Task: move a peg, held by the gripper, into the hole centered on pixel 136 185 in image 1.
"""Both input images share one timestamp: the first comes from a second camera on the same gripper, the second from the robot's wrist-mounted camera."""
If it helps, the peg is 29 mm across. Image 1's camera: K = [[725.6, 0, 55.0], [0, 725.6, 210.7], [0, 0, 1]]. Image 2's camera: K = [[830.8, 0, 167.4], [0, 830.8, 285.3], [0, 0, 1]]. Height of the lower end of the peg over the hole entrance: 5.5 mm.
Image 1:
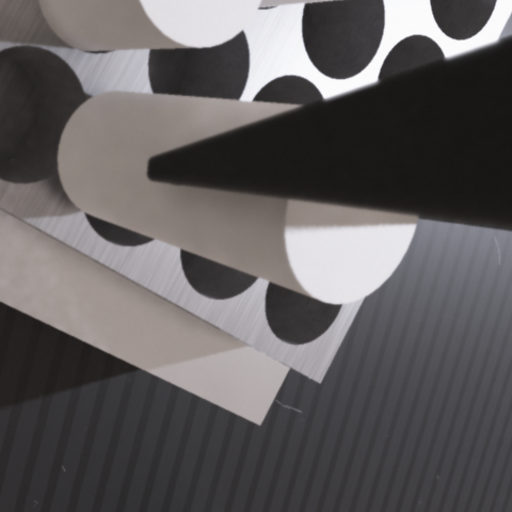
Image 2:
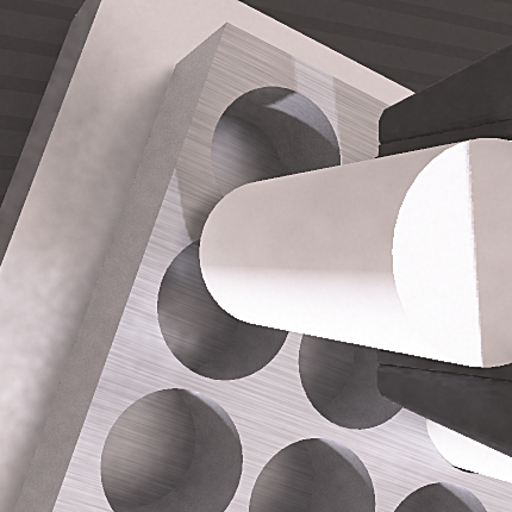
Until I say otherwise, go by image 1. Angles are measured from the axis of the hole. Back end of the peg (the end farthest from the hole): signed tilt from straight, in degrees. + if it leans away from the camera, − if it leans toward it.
3.2°
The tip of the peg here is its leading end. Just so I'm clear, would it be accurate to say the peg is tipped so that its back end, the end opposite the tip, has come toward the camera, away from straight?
No
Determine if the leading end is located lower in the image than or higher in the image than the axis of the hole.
Higher
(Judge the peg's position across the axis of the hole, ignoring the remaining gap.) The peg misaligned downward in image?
No
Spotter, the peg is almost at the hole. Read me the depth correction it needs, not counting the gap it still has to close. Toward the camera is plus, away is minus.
-11.4 mm
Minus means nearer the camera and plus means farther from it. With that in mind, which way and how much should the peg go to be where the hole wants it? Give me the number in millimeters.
+11.4 mm
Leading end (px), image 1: (113, 155)
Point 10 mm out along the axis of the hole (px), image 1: (159, 192)
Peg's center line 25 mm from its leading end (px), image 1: (182, 170)
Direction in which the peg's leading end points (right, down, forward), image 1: [-0.47, -0.19, 0.86]
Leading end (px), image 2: (266, 253)
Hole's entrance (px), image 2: (226, 306)
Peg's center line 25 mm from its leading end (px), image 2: (328, 253)
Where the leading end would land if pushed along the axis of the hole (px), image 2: (255, 254)
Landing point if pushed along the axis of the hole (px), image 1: (102, 152)
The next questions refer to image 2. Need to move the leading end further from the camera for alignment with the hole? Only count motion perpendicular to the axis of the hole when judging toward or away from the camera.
No
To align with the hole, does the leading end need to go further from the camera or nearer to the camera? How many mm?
7.0 mm nearer
